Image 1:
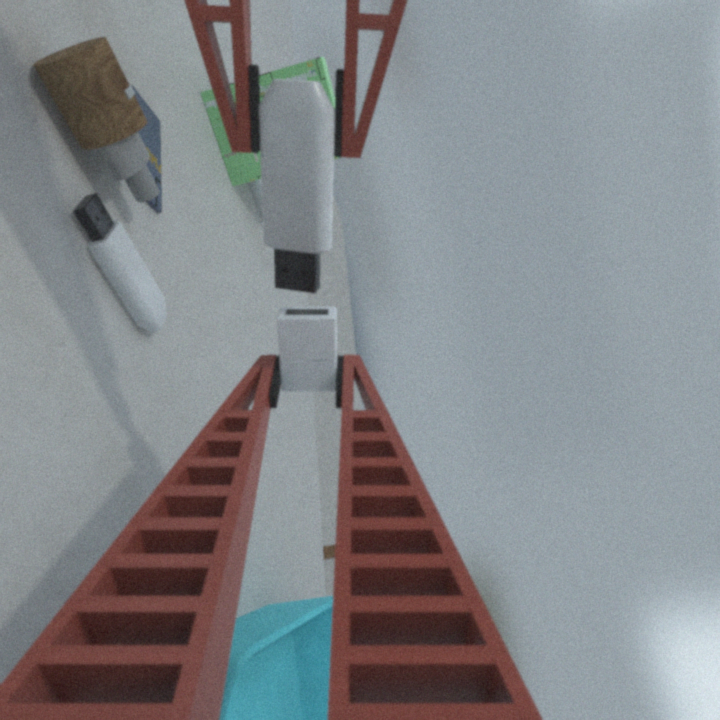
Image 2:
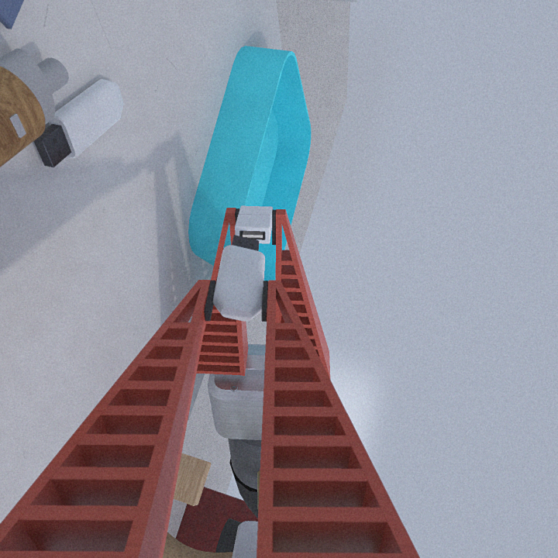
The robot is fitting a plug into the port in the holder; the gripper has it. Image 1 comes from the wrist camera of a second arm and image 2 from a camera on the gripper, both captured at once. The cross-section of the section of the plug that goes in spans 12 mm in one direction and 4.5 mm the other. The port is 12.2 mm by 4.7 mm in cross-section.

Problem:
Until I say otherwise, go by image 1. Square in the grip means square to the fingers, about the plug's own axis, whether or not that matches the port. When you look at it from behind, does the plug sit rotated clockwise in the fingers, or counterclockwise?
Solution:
clockwise
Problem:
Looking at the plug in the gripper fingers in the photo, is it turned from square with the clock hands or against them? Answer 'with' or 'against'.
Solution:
with
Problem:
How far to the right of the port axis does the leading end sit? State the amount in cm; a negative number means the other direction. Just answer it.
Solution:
-0.24
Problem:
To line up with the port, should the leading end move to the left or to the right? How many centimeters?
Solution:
0.24 cm right
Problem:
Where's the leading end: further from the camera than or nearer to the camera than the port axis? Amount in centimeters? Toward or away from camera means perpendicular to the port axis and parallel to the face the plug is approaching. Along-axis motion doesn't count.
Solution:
0.06 cm further
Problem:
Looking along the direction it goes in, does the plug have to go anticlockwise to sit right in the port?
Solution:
Yes
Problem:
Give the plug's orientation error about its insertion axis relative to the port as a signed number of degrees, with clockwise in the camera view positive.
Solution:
15°
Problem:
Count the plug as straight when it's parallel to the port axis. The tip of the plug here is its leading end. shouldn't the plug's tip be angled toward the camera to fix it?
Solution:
yes
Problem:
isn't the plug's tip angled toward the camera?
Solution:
no
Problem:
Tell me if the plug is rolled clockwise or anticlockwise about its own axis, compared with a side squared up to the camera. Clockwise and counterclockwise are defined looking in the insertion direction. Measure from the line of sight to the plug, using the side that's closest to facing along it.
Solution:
clockwise
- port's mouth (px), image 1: (307,311)
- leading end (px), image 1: (297,288)
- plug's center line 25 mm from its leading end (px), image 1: (297,198)
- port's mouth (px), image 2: (252,235)
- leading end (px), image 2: (245,241)
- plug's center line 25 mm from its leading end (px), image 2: (241,272)
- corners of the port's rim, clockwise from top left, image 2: (239,230), (265,231), (265,240), (239,239)
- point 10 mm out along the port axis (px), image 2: (250,245)
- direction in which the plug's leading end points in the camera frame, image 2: [0.00, -0.57, 0.82]
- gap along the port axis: 0.69 cm
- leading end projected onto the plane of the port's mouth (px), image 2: (247,234)
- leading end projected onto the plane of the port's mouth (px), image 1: (298,311)
